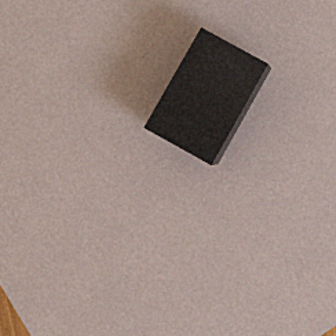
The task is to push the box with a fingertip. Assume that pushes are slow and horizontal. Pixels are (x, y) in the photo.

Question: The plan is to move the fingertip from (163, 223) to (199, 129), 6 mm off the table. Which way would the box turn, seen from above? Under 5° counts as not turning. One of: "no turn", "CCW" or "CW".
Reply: no turn
